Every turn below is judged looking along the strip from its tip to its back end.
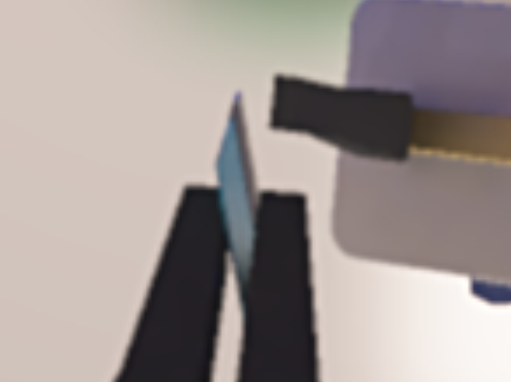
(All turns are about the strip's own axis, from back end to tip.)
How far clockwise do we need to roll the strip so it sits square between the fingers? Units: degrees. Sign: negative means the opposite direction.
-14
